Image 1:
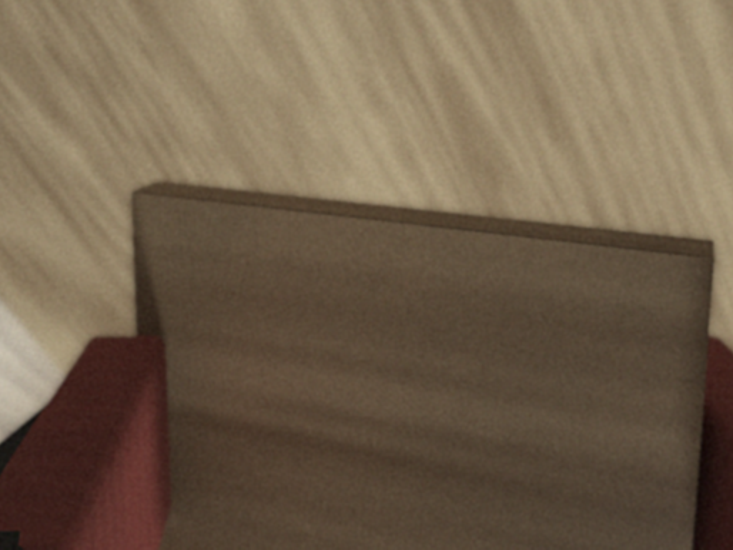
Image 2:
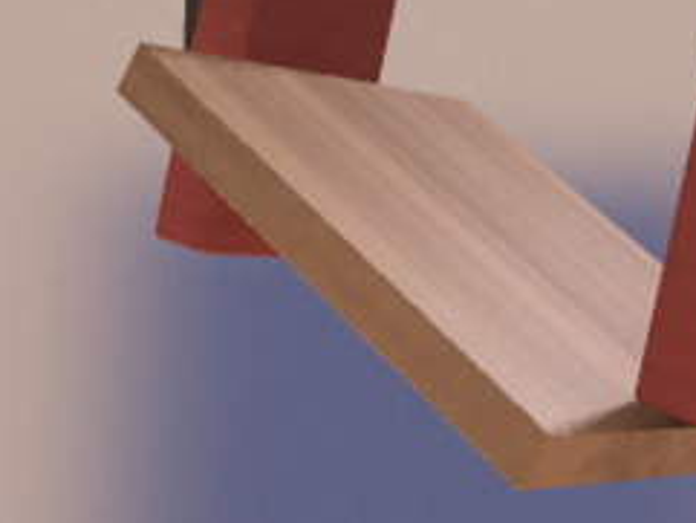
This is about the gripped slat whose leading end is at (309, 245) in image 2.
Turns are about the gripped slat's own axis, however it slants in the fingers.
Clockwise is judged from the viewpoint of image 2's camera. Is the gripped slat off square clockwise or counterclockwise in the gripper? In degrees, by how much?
Clockwise, 21 deg
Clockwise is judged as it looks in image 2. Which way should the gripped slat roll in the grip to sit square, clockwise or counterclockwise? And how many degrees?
Counterclockwise, 21 deg
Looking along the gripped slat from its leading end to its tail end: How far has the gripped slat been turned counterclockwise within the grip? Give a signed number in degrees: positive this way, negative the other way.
-21
